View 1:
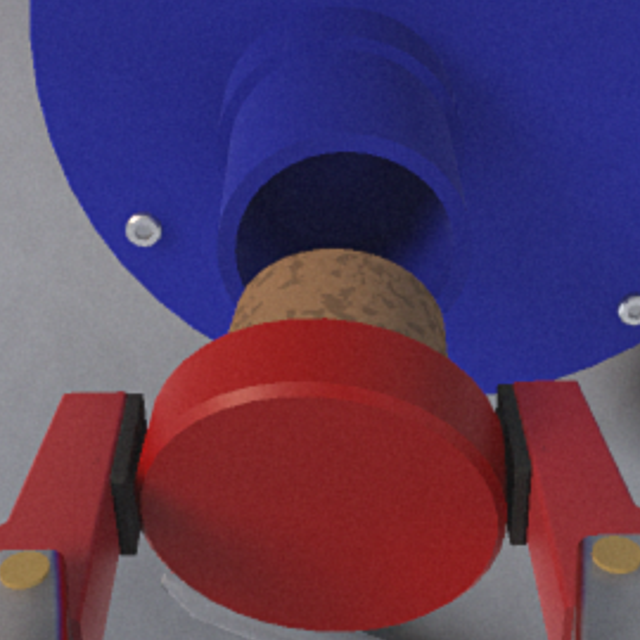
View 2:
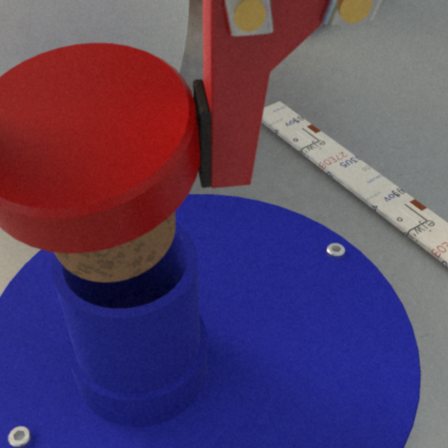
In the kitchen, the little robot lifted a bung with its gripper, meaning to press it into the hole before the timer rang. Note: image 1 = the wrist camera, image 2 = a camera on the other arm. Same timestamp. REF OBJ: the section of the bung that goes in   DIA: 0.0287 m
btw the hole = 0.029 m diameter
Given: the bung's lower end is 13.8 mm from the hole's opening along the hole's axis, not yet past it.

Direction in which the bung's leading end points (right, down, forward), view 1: [0.07, -0.65, 0.75]
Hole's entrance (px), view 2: (125, 260)
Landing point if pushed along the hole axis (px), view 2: (121, 272)
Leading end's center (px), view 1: (339, 332)
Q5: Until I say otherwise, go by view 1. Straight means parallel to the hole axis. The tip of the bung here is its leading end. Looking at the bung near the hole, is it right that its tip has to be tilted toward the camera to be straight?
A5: No
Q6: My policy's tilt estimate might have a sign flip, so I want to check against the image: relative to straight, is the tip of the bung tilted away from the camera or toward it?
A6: The tip is tilted toward the camera.
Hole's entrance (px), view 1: (344, 252)
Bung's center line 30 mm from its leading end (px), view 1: (318, 517)
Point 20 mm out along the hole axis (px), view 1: (348, 332)
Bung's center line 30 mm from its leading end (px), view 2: (76, 122)
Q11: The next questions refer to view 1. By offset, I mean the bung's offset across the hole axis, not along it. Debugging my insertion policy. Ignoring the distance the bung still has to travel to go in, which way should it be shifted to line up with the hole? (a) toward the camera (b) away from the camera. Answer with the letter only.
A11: a
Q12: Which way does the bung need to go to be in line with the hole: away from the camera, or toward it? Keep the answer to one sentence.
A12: It needs to go toward the camera.
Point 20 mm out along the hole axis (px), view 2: (114, 193)
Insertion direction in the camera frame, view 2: [0.03, 0.65, 0.76]
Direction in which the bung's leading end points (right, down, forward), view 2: [0.10, 0.51, 0.86]
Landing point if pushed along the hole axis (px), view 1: (337, 278)
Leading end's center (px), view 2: (113, 228)
